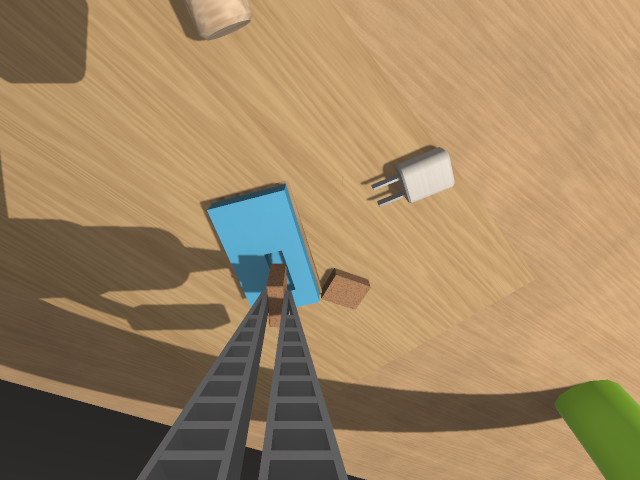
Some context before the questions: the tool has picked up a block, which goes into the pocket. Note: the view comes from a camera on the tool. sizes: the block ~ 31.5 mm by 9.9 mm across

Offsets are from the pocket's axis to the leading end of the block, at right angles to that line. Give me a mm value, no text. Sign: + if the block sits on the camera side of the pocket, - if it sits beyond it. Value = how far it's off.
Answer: -1.6
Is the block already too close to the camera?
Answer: No
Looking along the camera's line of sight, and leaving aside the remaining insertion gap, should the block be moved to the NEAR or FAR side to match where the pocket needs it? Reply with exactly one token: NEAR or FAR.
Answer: NEAR
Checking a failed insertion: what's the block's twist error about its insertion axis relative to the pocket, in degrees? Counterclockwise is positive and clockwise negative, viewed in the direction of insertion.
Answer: -15°
